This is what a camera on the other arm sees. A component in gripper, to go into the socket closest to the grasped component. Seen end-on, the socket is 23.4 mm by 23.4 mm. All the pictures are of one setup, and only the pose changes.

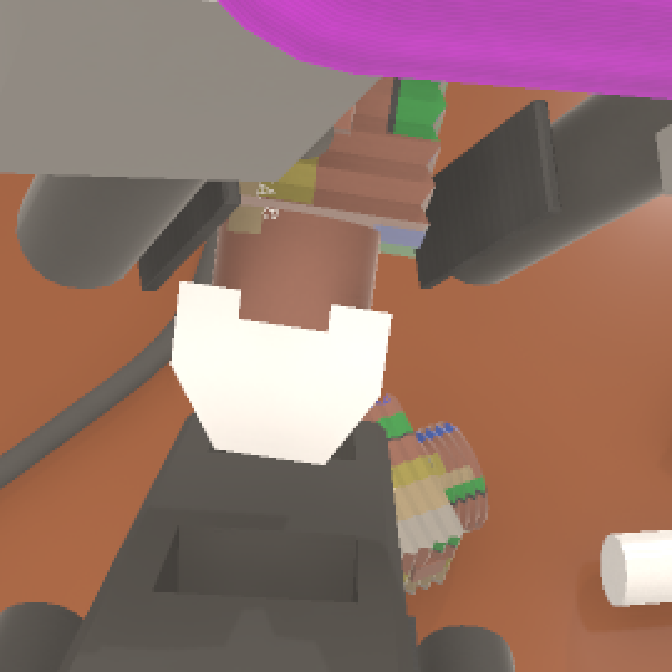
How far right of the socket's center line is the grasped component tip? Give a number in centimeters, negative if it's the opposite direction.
0.1
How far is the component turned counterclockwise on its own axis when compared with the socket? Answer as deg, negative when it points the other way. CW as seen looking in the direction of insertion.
-2.1
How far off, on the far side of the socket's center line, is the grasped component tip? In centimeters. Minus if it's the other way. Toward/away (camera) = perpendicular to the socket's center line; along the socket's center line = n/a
0.2
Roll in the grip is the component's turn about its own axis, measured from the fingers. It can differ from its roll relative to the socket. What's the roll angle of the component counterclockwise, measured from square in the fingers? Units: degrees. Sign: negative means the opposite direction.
-26.7
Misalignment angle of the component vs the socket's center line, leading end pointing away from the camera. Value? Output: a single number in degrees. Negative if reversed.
-10.8
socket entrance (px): (262, 561)
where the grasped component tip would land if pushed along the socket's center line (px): (269, 555)

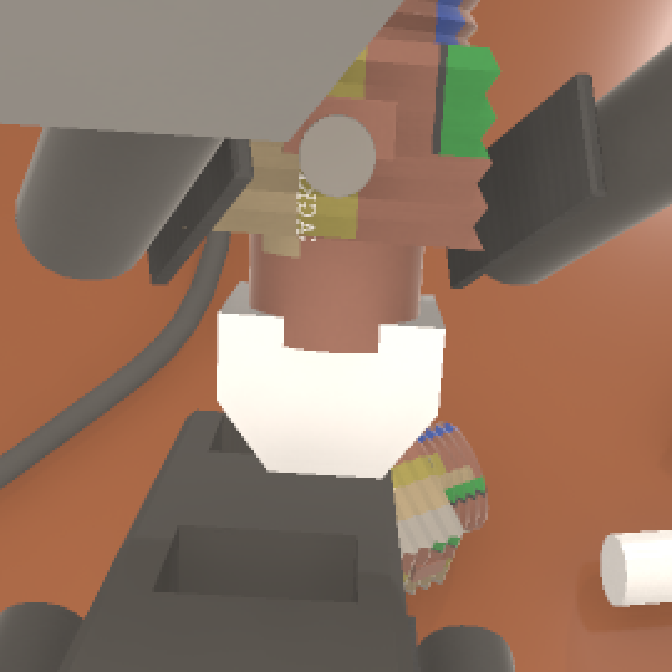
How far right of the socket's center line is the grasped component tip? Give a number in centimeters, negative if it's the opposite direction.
0.7
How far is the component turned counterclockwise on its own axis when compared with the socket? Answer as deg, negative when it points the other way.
-0.8
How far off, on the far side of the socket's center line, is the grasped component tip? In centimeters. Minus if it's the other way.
-0.4
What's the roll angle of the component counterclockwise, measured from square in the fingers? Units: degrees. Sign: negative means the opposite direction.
-24.1
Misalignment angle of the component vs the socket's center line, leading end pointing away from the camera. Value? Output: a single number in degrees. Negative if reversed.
-0.1
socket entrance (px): (262, 561)
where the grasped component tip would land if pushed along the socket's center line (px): (320, 574)

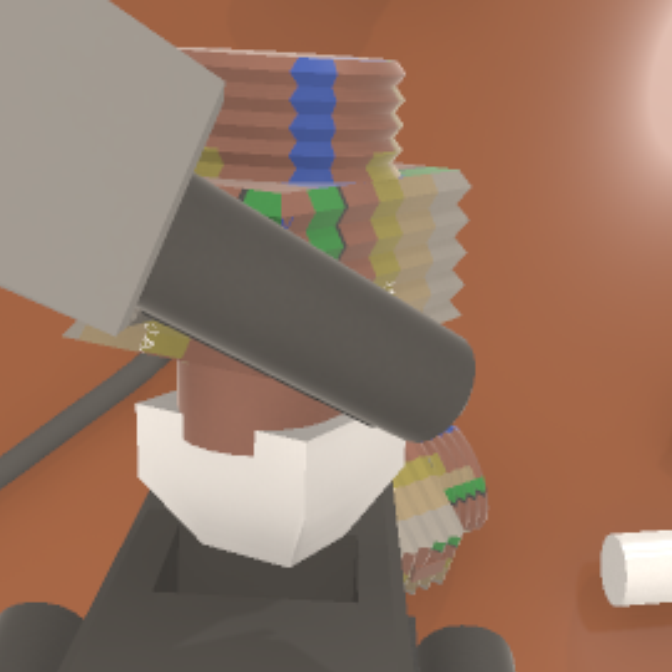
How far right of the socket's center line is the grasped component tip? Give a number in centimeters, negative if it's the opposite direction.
0.1
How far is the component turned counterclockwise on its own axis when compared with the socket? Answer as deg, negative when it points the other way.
-30.6
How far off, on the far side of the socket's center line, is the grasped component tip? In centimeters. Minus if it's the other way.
0.3
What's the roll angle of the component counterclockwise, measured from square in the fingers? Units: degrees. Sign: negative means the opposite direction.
24.3
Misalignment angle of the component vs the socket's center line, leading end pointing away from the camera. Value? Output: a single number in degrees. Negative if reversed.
2.5
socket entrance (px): (262, 561)
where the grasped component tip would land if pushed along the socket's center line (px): (274, 552)

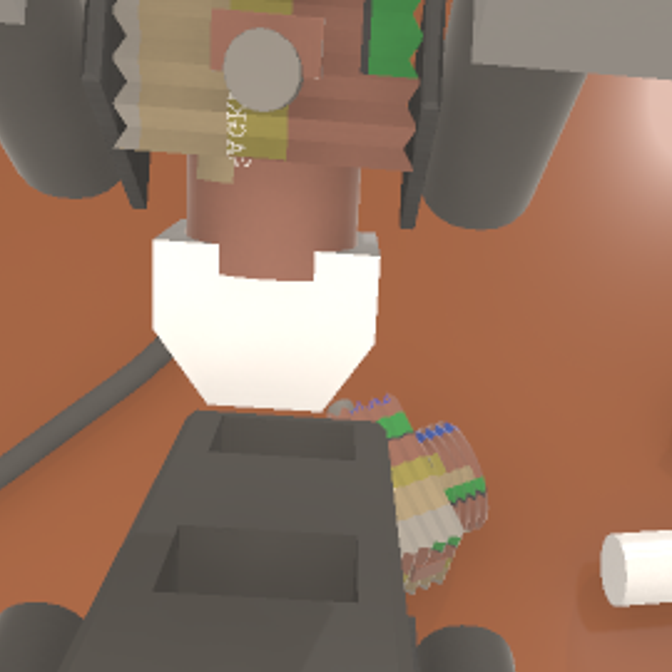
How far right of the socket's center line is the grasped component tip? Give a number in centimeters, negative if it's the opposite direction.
0.0
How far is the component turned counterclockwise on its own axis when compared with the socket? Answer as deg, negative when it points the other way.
0.0
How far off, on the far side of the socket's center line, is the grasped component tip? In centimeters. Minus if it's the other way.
0.0
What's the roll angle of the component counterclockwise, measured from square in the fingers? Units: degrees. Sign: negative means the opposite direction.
0.0
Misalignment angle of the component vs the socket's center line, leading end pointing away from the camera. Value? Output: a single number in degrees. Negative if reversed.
0.0
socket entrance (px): (262, 561)
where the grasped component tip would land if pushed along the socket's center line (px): (262, 561)

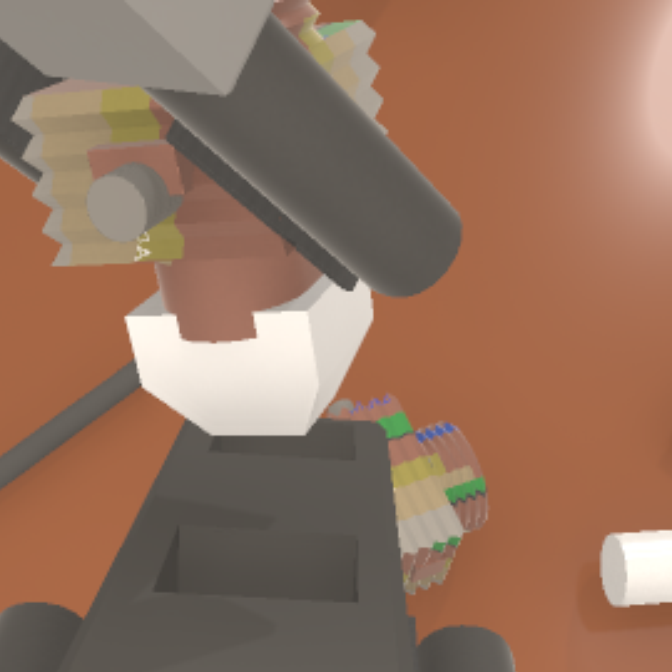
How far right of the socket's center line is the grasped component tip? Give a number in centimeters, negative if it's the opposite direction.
0.1
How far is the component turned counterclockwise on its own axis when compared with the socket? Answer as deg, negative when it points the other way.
-17.6
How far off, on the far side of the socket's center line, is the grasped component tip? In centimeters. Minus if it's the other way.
1.7
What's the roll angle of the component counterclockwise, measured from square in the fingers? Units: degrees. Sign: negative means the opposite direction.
27.9
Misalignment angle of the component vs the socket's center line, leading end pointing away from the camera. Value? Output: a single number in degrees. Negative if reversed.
8.3
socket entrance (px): (262, 561)
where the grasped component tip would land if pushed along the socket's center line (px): (271, 516)

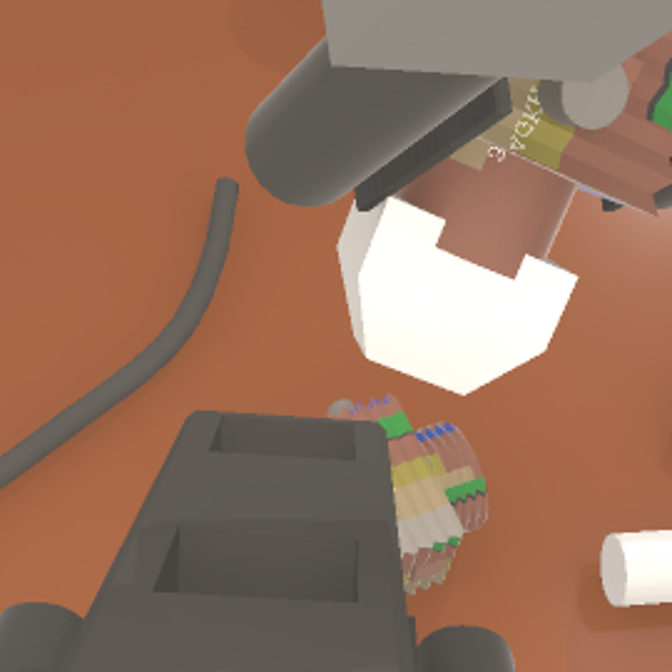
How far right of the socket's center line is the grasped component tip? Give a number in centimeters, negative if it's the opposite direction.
1.6
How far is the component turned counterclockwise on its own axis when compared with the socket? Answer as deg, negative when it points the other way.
6.7
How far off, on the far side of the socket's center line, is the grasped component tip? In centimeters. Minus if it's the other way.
0.8
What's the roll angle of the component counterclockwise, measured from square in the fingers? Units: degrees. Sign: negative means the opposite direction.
-21.8
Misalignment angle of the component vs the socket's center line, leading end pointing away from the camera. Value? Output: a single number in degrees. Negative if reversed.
-1.0
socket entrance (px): (262, 561)
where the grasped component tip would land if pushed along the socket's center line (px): (393, 545)

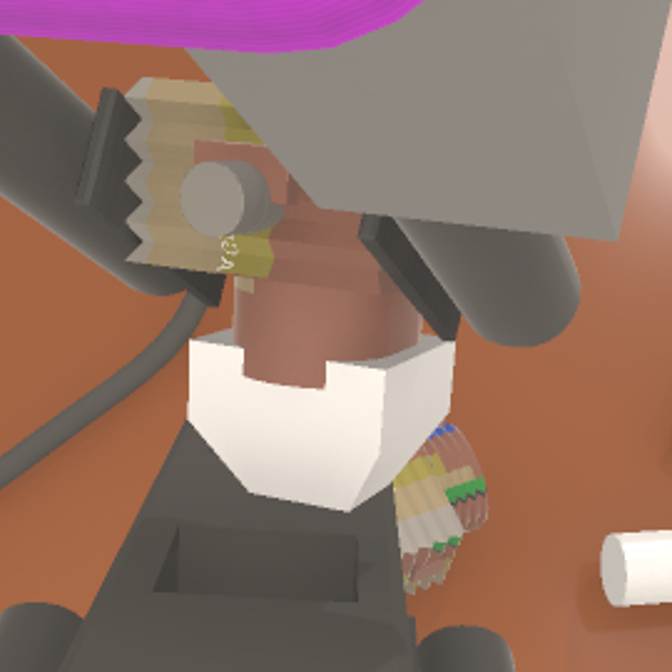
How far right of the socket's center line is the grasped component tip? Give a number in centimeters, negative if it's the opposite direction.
0.7
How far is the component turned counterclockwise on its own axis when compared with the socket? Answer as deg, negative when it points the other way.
-23.2
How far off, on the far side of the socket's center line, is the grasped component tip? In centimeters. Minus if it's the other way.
0.0
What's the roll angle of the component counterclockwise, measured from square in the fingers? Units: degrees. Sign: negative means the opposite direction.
0.0
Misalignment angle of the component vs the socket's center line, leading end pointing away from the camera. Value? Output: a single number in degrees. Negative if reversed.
0.0
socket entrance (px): (262, 561)
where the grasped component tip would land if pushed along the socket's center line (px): (317, 563)

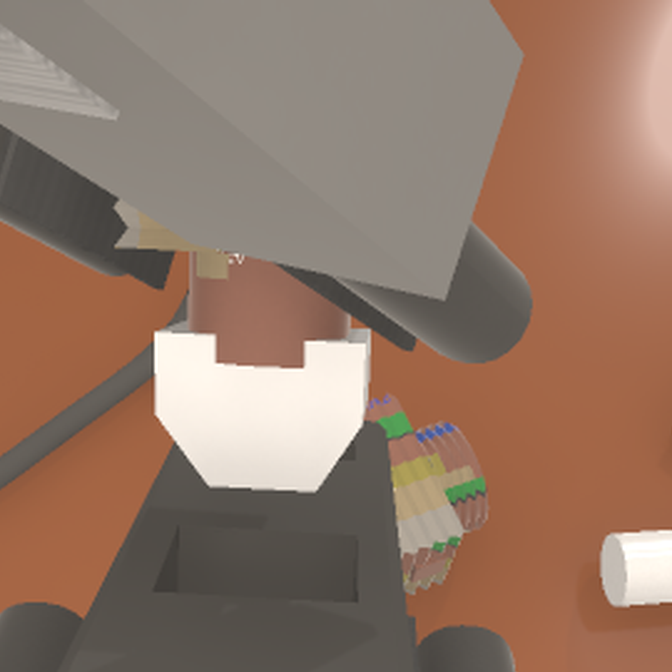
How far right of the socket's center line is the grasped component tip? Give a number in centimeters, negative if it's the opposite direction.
0.0
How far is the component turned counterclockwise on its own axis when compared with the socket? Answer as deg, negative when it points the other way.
-2.8
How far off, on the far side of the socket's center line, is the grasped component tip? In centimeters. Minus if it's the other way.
0.4
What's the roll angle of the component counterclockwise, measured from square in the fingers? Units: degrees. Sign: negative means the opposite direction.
29.1
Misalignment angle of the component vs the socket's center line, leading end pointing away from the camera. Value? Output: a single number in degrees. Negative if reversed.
-5.9
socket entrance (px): (262, 561)
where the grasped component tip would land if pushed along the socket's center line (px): (265, 550)
